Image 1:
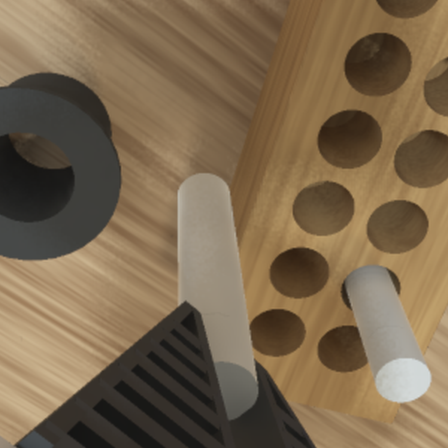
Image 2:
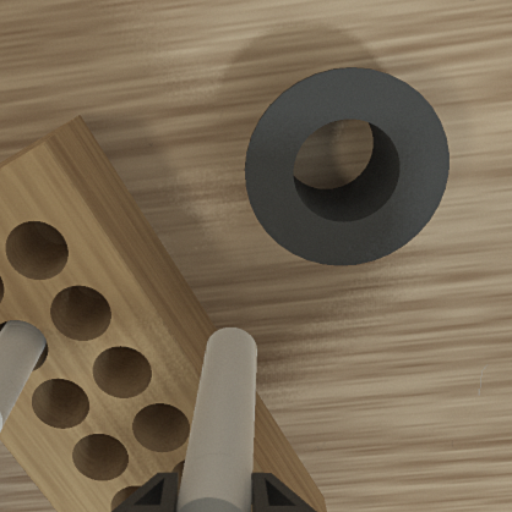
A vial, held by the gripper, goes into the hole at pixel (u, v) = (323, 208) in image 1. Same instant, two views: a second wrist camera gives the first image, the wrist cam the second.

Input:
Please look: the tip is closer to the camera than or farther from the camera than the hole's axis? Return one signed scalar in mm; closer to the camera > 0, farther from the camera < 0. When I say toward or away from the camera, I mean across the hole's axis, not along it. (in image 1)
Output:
13.2
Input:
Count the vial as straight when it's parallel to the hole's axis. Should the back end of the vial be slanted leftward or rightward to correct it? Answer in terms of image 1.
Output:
It should be slanted leftward.
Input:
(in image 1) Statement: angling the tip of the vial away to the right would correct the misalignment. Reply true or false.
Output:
true
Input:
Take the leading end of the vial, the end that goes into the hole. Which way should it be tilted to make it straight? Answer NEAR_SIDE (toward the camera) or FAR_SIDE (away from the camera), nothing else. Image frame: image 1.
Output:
FAR_SIDE
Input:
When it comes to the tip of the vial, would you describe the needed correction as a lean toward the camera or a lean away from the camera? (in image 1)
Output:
Away
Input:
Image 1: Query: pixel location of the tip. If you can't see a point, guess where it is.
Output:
(203, 193)
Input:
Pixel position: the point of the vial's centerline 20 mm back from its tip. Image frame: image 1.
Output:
(208, 254)
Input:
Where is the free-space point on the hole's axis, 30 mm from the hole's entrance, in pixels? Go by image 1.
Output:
(350, 295)
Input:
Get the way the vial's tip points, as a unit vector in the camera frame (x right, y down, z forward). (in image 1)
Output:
[-0.04, -0.37, 0.93]
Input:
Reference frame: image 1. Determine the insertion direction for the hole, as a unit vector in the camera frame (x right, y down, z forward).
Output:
[0.00, -0.33, 0.94]
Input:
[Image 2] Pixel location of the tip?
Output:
(231, 347)
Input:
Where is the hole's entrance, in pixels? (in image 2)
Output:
(122, 372)
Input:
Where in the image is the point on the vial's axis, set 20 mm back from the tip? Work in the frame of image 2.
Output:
(225, 402)
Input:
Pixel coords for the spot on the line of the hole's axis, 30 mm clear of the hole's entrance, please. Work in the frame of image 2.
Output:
(98, 457)
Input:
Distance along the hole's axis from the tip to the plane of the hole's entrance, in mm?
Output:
10.0 mm
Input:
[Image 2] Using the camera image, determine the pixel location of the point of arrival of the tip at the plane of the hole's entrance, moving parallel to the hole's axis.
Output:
(231, 325)
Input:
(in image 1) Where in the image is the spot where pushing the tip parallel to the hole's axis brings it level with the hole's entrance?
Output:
(203, 171)
